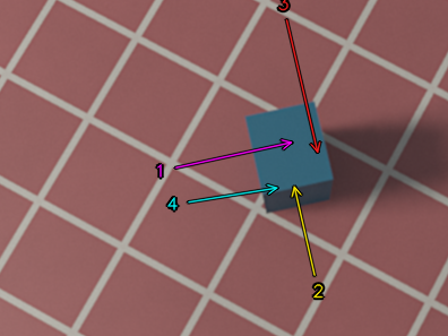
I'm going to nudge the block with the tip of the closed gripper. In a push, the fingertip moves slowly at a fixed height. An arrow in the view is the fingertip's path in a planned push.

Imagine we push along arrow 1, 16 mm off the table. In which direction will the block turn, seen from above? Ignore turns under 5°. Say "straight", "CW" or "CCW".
CW

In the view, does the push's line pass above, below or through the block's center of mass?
Above it

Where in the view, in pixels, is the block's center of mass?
[289, 160]
